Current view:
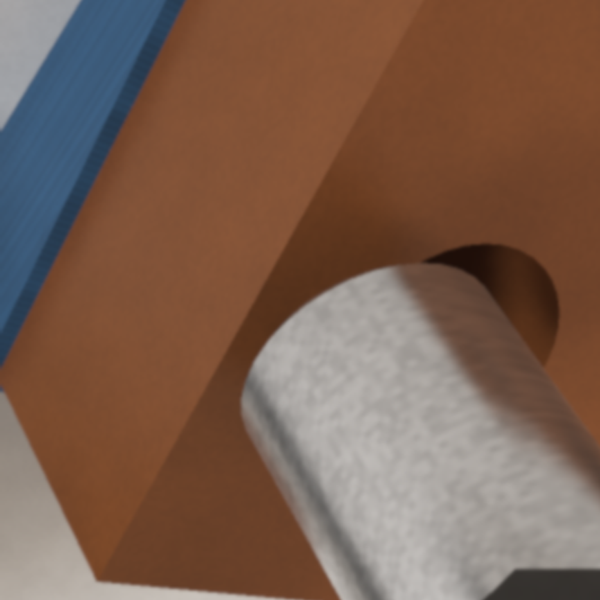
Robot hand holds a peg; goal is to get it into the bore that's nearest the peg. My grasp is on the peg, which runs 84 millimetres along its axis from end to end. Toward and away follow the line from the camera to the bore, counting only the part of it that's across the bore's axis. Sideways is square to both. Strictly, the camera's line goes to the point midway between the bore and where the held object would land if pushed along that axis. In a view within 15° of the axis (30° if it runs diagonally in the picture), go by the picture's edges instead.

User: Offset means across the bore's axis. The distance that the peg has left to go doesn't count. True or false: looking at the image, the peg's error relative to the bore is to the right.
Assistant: False
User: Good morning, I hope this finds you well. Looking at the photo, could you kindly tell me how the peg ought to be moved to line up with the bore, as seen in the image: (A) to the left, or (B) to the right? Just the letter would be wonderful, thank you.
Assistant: B
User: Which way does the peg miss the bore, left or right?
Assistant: left
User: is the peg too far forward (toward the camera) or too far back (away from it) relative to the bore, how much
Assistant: too far forward, 17.3 mm
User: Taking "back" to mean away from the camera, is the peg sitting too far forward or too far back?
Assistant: too far forward
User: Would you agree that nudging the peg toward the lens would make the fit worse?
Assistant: Yes
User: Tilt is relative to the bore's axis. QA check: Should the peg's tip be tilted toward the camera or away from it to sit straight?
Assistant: The tip should be tilted 10° away from the camera.
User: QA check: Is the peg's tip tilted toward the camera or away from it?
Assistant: The tip is tilted 10° toward the camera.
